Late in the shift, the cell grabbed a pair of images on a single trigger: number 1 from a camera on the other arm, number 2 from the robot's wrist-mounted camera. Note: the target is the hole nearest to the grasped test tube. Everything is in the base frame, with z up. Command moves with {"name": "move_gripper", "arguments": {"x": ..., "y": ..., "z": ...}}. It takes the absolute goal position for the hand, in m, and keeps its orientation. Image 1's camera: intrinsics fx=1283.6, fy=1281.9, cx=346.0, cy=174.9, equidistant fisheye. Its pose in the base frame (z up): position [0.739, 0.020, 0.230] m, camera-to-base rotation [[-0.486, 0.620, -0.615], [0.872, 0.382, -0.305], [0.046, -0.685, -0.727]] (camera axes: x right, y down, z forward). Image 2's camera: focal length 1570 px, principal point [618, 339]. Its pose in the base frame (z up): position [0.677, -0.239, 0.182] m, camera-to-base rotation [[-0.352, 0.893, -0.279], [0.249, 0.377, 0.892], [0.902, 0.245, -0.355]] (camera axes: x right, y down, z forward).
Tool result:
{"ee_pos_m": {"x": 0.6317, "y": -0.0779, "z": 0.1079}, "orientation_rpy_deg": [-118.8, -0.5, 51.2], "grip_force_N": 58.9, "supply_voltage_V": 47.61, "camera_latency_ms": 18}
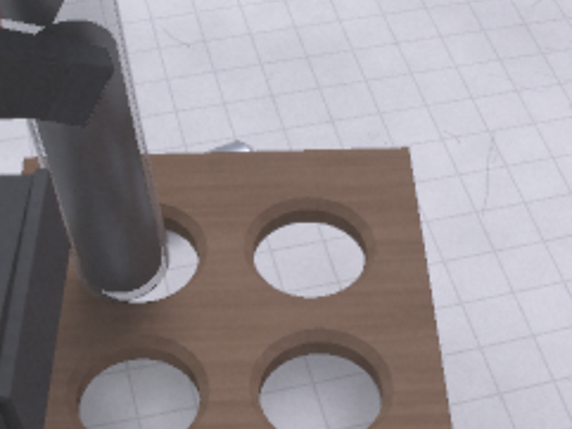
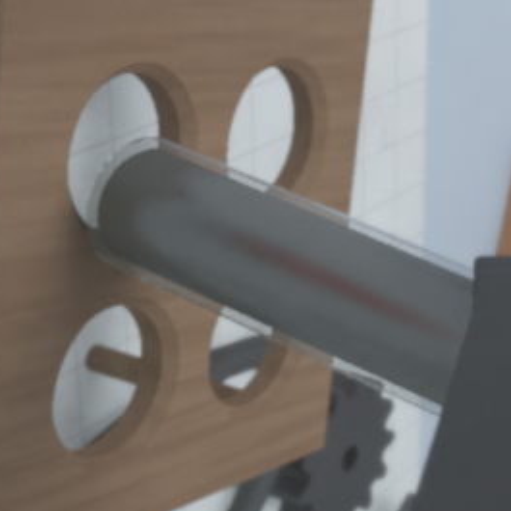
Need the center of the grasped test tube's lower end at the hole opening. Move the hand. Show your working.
Now at {"x": 0.6317, "y": -0.0779, "z": 0.1079}
Move by {"x": -0.0058, "y": -0.0002, "z": -0.0024}
x: 0.6317 - 0.0058 = 0.6259
y: -0.0779 - 0.0002 = -0.0781
z: 0.1079 - 0.0024 = 0.1055
=> {"name": "move_gripper", "arguments": {"x": 0.6259, "y": -0.0781, "z": 0.1055}}

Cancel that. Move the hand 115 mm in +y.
{"name": "move_gripper", "arguments": {"x": 0.6317, "y": 0.0371, "z": 0.1079}}
